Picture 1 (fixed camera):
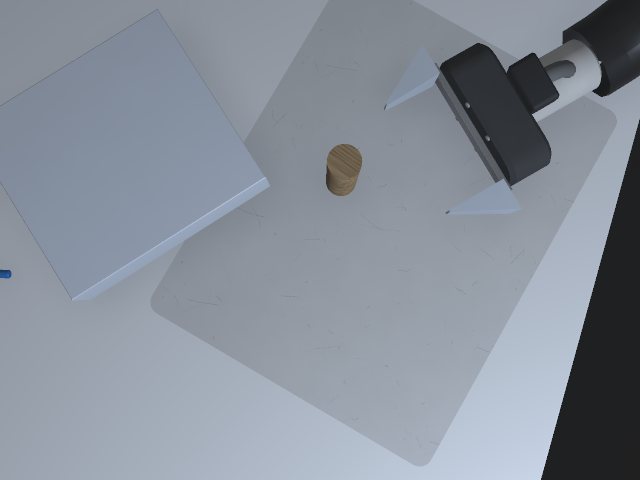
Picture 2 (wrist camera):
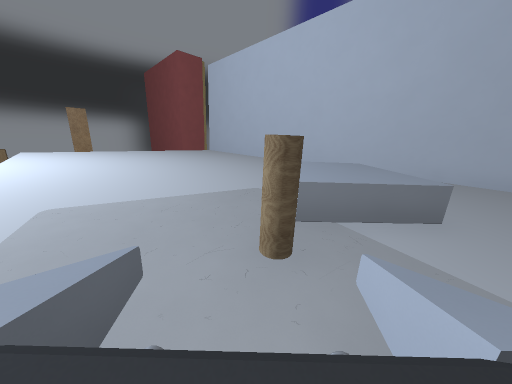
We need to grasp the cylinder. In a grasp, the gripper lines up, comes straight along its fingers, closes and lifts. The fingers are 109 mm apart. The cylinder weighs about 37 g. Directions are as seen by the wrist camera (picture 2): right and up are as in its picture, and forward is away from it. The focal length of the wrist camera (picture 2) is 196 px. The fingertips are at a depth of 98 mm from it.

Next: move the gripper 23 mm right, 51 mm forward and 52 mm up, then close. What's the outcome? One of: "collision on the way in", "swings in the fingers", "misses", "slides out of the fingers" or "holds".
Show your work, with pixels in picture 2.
Open fingertips: (210, 168) and (353, 174)
Their height above the table: 69 mm
Way in: clear.
The fingers overlap it by 12 mm from their tips.
Width at the pads: 27 mm
Once gripped, the pads press on it about 10° from head-on.
Weight: about 37 g
Center of mass: (279, 197)
The pads can hold that.
Answer: holds
